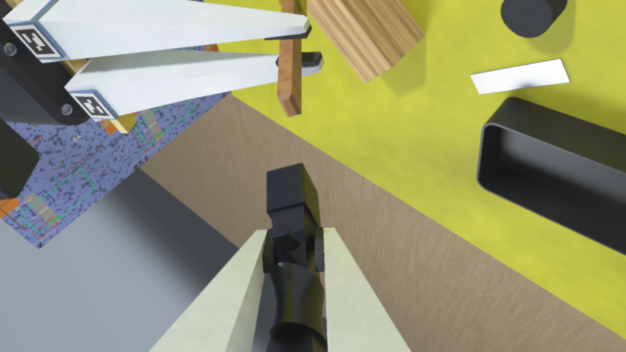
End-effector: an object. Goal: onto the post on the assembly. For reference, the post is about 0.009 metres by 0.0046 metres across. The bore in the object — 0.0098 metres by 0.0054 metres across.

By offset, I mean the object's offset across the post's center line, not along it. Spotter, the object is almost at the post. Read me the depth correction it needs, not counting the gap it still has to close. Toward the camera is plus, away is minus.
+11.0 mm

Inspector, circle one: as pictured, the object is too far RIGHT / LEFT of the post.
Right

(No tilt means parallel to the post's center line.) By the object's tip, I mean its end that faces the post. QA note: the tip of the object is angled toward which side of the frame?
Left

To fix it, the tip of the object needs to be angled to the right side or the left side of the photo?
It needs to be angled to the right side.

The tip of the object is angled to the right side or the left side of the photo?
It is angled to the left side.

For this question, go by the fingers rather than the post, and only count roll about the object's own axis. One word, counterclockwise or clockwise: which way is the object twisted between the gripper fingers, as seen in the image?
counterclockwise

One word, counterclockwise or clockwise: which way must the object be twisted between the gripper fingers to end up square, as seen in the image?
clockwise

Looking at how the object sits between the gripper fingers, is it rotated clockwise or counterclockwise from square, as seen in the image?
Counterclockwise
